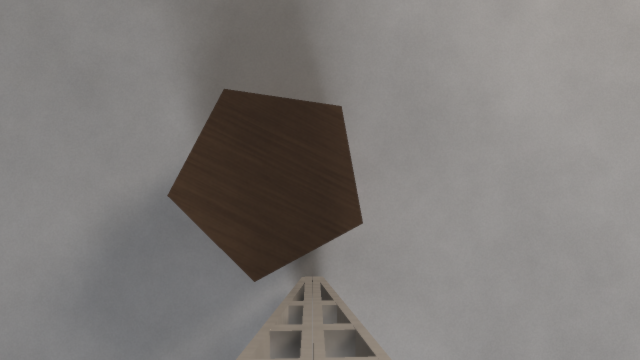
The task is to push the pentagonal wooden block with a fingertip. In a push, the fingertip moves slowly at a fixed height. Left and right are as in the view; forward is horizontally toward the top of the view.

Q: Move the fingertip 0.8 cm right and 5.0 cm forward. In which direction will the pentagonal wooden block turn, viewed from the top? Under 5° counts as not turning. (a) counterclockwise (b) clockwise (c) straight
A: a

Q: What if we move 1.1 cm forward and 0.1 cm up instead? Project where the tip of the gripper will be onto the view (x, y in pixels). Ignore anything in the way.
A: (312, 270)
